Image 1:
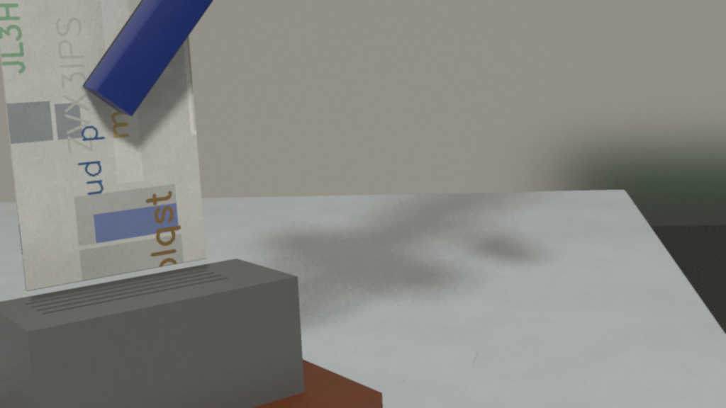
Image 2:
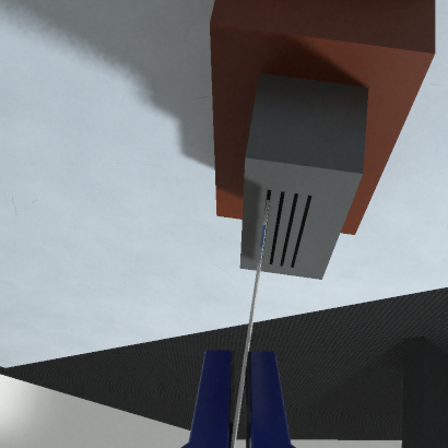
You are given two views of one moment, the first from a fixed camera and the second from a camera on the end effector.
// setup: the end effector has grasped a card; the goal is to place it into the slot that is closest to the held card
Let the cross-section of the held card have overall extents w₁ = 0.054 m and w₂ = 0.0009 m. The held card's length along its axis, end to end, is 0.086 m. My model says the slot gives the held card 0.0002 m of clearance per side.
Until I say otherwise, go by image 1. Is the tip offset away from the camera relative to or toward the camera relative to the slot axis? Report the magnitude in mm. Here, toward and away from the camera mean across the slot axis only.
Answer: 0 mm

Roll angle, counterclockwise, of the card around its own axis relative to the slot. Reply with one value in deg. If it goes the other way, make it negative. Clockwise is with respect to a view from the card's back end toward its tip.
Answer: 0
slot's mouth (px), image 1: [122, 286]
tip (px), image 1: [121, 273]
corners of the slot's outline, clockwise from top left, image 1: [29, 303], [202, 270], [204, 271], [30, 303]
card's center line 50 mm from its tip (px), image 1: [105, 100]
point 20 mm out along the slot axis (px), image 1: [116, 218]
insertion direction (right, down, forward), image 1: [0.05, 0.99, 0.15]
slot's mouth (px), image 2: [264, 230]
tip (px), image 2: [263, 239]
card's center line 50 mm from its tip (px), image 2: [245, 363]
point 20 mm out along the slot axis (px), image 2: [257, 277]
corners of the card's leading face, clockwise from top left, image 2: [266, 201], [269, 201], [260, 268], [258, 268]
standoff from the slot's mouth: 4 mm
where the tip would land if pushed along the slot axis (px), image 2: [264, 230]
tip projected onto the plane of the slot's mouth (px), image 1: [122, 286]
